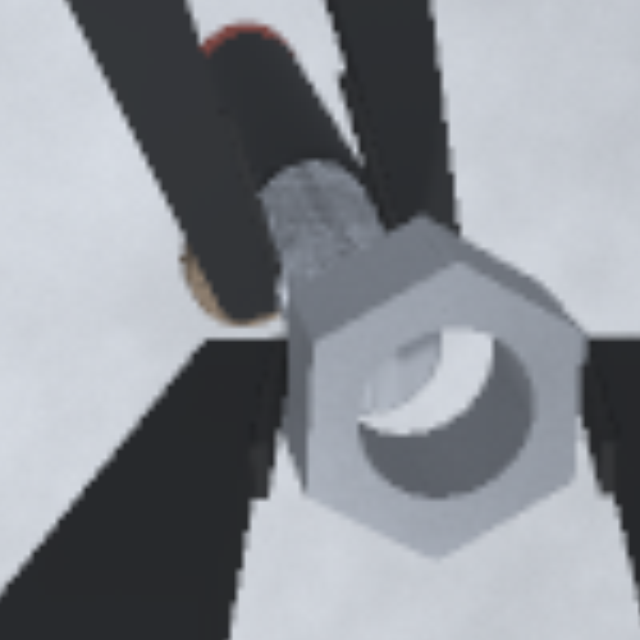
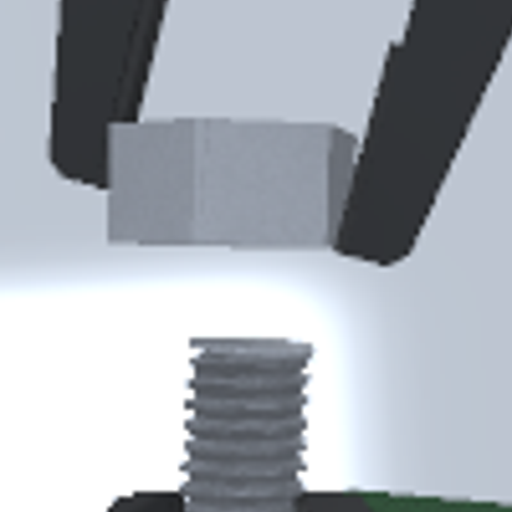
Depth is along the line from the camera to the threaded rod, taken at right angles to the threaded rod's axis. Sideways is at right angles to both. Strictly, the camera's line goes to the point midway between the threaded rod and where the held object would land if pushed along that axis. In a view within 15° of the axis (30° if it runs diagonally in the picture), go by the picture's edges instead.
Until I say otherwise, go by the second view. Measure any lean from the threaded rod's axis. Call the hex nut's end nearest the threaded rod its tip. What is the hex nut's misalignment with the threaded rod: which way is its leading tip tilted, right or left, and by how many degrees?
Right, 2 degrees
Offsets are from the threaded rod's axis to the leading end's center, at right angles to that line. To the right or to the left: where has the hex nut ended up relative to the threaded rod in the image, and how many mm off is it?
To the left, 2.8 mm
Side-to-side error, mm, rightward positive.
-2.8 mm
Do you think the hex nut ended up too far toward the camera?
Yes
